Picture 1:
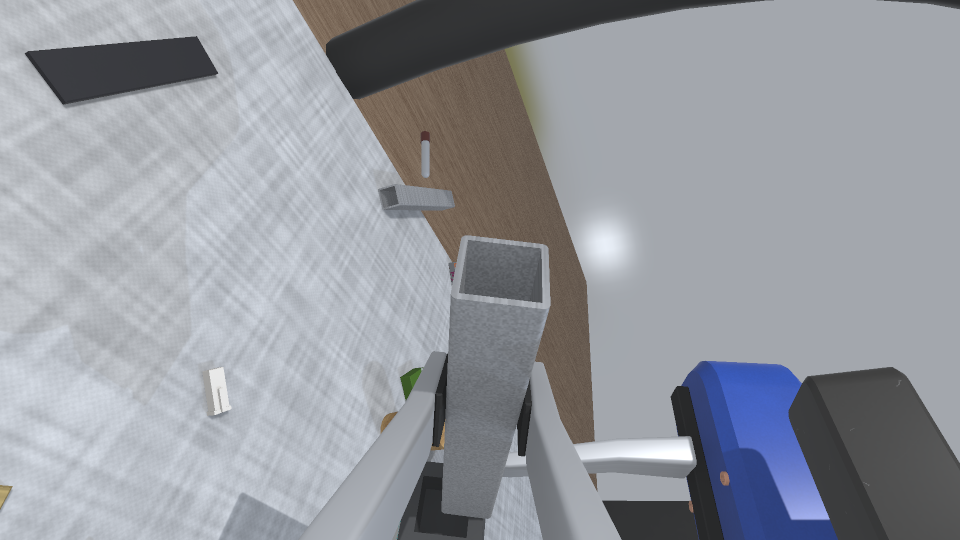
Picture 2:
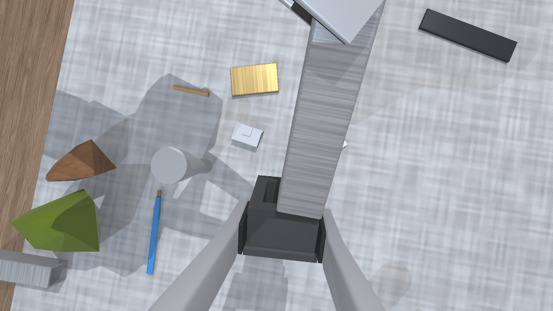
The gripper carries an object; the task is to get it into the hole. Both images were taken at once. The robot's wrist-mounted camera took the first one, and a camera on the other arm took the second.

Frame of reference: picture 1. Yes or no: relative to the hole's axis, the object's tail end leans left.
No
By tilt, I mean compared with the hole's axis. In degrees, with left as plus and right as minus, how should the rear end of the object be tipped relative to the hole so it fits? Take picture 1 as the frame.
+2°
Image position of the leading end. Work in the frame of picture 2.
(298, 201)
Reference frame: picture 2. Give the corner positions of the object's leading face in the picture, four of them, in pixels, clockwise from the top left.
(279, 186), (318, 194), (321, 219), (275, 211)
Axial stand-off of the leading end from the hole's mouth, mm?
1 mm
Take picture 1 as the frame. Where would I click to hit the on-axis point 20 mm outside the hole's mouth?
(442, 492)
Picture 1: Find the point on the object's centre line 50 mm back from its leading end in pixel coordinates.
(477, 433)
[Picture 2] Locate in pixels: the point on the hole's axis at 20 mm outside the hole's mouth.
(288, 156)
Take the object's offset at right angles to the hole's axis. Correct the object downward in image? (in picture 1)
Yes
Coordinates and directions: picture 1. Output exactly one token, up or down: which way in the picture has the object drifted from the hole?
up
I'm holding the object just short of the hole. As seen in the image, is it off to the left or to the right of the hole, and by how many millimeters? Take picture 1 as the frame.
To the right, 10 mm
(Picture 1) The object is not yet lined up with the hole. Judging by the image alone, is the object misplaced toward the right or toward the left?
Toward the right
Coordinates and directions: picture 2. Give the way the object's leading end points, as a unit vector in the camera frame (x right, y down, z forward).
[-0.16, 0.89, 0.42]
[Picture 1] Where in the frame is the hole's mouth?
(444, 505)
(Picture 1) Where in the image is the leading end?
(468, 489)
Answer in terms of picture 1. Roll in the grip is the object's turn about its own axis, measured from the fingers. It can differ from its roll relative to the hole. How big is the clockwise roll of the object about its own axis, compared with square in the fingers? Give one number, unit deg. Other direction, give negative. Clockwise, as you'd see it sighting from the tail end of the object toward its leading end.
0
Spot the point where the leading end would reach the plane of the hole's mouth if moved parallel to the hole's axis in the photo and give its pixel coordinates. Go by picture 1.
(468, 490)
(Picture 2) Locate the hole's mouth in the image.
(285, 192)
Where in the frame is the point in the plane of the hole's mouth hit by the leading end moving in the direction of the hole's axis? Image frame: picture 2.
(298, 204)
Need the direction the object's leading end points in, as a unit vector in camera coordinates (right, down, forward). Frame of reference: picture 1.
[-0.08, 0.72, 0.69]
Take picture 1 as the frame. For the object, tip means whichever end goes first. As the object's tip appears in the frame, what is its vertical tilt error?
Tip tilted down
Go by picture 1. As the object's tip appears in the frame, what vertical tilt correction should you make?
Tip tilted up
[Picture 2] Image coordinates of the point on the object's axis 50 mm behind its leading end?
(324, 94)
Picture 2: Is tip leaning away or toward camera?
away
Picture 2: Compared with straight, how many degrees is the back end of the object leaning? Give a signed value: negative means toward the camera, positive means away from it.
-2°
